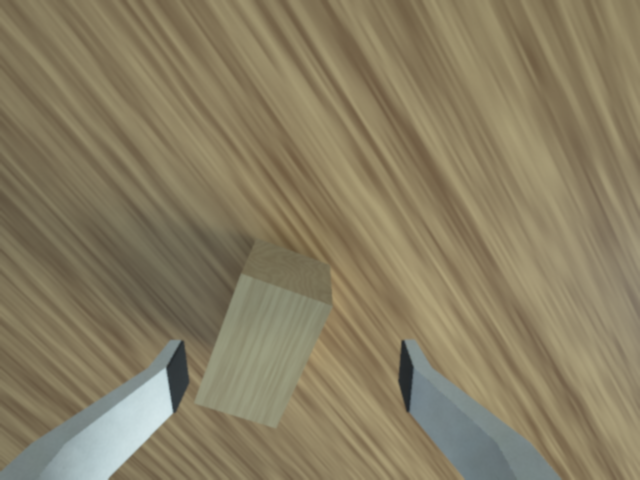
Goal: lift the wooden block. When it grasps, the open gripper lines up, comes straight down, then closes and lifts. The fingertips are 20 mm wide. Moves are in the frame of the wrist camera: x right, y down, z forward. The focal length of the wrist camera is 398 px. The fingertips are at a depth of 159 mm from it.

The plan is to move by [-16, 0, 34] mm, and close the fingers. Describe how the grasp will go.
It's held firmly, and lifts cleanly.

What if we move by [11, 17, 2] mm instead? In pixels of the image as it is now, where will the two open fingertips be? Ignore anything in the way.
[215, 400] and [424, 399]

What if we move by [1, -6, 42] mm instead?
[217, 324] and [385, 323]

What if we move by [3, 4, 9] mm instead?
[200, 365] and [402, 365]

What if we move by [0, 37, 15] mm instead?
[198, 434] and [392, 434]

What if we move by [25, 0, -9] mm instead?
[246, 368] and [471, 368]

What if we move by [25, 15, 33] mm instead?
[261, 371] and [438, 371]

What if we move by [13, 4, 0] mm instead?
[219, 370] and [431, 370]
